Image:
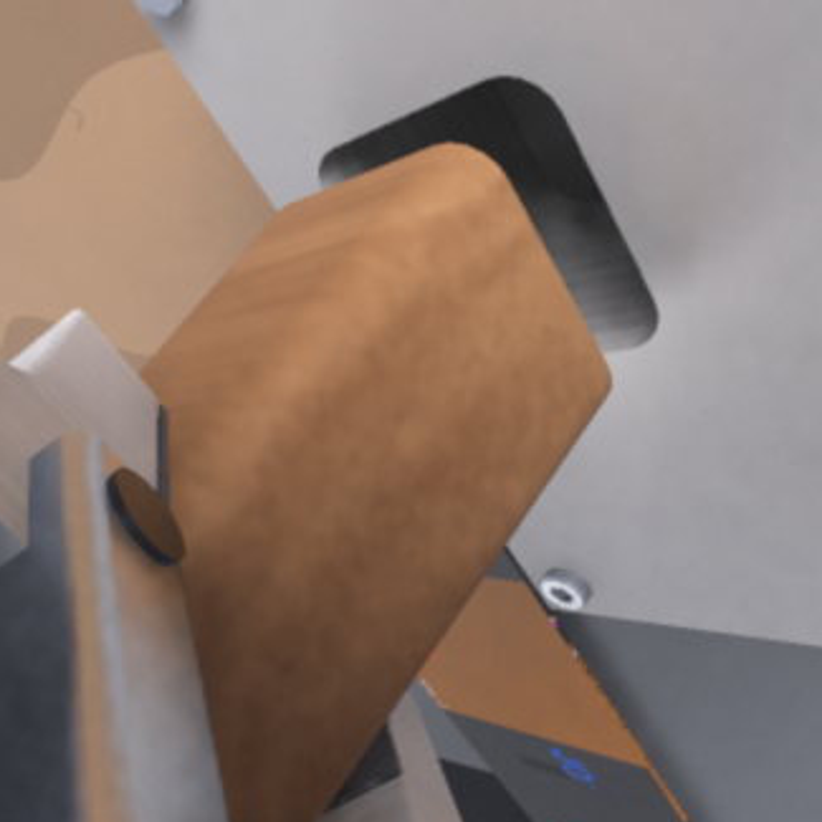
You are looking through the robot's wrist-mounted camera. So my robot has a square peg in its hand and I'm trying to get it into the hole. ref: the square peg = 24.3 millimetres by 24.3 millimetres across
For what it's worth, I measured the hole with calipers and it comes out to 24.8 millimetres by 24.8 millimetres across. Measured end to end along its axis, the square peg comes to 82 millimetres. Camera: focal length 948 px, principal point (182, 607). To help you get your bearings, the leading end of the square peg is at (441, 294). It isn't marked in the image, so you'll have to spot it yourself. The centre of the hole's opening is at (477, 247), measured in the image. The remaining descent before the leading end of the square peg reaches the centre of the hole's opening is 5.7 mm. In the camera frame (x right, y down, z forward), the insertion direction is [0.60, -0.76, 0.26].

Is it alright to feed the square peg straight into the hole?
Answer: Yes. It's lined up and straight, so guide it straight in.
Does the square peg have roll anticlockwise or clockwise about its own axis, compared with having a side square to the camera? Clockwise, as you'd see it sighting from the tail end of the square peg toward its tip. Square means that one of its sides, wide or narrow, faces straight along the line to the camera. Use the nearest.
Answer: clockwise
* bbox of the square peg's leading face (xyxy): [284, 137, 616, 402]
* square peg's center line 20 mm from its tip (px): (303, 471)
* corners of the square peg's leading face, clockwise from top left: (284, 214), (483, 137), (616, 383), (412, 402)
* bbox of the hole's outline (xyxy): [301, 56, 676, 373]
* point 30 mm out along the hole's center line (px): (271, 512)
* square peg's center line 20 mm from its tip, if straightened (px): (303, 471)
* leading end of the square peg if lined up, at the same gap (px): (441, 294)
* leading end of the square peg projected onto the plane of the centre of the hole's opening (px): (477, 247)
